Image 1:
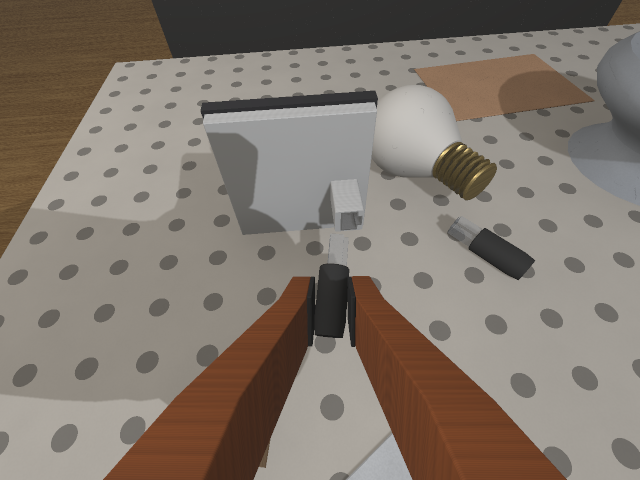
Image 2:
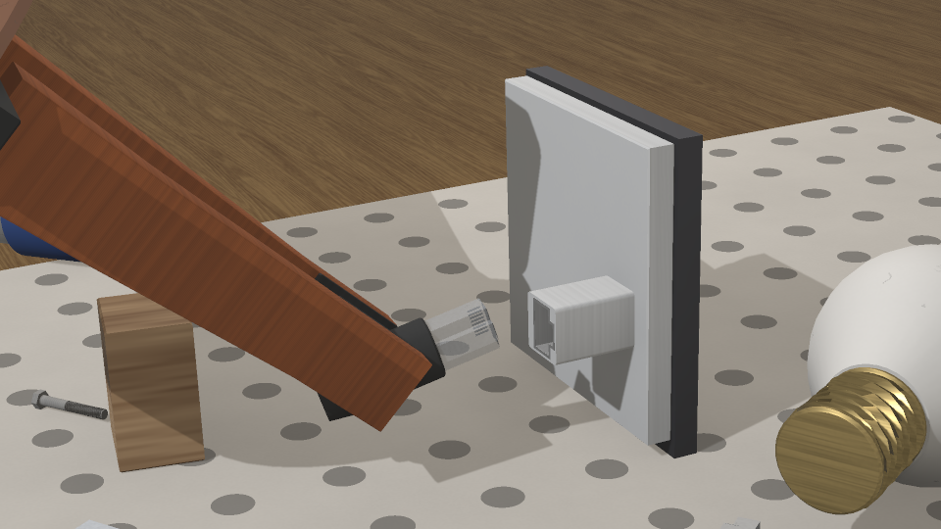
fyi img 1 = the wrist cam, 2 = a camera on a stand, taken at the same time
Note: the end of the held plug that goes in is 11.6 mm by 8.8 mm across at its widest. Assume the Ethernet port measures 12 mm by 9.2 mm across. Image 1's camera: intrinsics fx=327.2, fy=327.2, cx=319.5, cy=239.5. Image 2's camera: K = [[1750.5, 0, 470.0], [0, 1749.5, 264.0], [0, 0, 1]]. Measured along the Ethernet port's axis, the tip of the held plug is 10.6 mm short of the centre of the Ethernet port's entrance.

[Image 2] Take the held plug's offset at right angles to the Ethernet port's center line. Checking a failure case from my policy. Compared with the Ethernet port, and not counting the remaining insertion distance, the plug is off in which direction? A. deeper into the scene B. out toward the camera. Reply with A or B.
A
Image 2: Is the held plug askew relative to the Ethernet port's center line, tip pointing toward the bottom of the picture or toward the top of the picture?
up
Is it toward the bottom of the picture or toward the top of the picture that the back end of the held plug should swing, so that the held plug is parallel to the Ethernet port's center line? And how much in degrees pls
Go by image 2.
up, 11°
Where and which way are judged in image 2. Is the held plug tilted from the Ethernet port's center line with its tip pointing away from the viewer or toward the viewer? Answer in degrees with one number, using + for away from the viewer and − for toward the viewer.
-17
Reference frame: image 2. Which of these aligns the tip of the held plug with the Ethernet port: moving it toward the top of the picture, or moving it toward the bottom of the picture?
down
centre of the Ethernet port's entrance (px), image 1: (349, 221)
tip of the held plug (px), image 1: (337, 237)
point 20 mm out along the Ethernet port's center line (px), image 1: (355, 253)
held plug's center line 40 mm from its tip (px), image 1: (329, 322)
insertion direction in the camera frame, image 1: [-0.08, -0.80, 0.60]
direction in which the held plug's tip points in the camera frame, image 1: [0.10, -0.94, 0.34]
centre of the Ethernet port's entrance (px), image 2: (541, 328)
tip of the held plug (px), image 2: (489, 322)
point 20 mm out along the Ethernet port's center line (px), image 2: (468, 344)
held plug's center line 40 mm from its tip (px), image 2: (340, 385)
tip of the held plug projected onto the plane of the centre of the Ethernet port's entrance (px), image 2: (527, 314)
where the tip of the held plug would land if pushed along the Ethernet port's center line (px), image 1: (334, 221)
